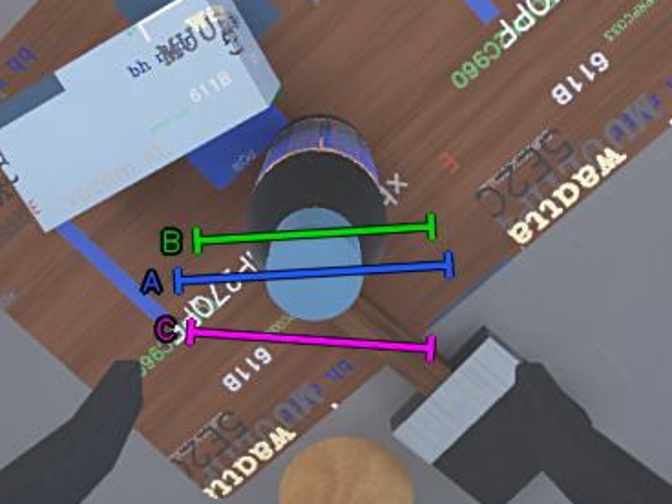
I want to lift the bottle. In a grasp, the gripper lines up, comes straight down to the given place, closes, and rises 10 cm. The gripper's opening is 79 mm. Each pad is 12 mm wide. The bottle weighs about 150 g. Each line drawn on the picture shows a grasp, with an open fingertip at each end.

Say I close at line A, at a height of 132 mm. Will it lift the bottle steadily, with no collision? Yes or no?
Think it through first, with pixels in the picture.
Open fingertips: [178, 280] and [448, 264]
Way in: clear.
The fingers overlap it by 4 mm from their tips.
Width at the pads: 27 mm
Once gripped, the pads press on it head-on.
Weight: about 150 g
Center of mass: [317, 199], 1 mm horizontally from the middle of where it's gripped
The pads can hold that.
Answer: Yes
